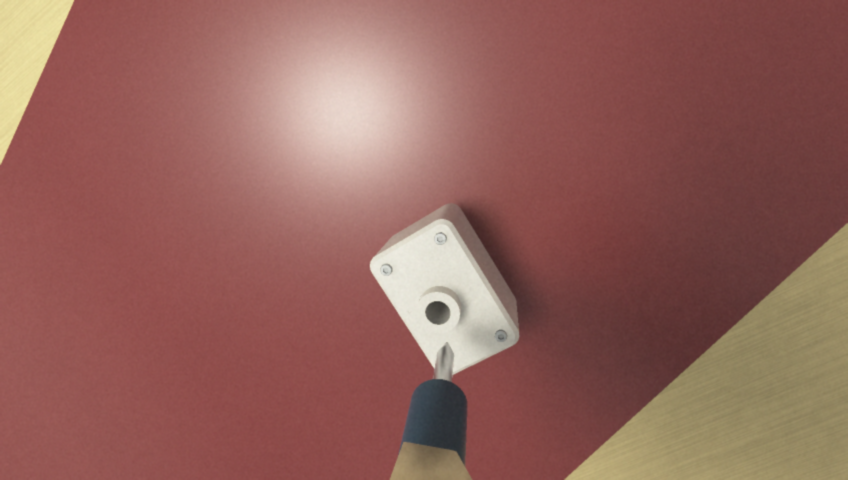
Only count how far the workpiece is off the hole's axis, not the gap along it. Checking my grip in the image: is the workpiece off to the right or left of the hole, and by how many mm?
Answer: Right, 5 mm
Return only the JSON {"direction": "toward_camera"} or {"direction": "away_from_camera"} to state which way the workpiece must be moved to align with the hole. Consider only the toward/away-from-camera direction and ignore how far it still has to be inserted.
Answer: {"direction": "toward_camera"}
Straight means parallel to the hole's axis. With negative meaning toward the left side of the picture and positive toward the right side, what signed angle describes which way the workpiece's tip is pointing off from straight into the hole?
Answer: -3°
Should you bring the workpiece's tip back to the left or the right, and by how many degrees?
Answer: The right, 3°
